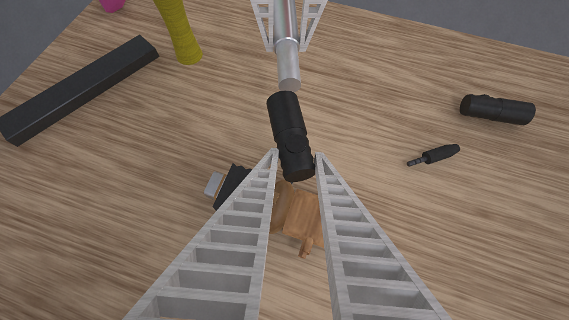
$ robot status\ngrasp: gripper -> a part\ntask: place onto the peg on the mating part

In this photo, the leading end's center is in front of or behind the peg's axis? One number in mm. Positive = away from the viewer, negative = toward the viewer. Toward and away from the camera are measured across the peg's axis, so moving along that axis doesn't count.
-0.3
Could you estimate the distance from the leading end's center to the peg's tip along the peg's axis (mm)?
9.3 mm
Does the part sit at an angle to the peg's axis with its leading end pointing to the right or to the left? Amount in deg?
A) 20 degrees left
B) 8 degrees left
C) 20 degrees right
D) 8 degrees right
B
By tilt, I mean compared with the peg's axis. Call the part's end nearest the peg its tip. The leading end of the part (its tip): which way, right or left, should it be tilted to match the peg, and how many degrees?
Right, 8°
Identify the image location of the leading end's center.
(281, 100)
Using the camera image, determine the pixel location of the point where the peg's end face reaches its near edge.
(289, 77)
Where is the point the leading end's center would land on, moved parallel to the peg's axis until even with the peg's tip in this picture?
(280, 86)
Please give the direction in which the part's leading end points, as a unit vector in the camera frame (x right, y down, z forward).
[-0.20, -0.89, 0.41]
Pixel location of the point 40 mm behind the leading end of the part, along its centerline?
(299, 171)
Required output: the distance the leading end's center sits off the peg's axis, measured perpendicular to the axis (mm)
4.7 mm
